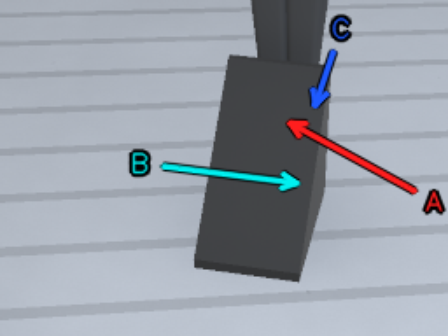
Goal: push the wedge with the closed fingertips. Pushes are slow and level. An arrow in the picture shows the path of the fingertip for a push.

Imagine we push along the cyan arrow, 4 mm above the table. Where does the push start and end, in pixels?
From (164, 166) to (296, 183)

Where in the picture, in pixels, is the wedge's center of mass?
(268, 172)

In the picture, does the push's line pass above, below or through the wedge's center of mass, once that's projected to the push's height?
Above it

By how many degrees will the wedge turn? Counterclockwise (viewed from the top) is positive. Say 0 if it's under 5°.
-48
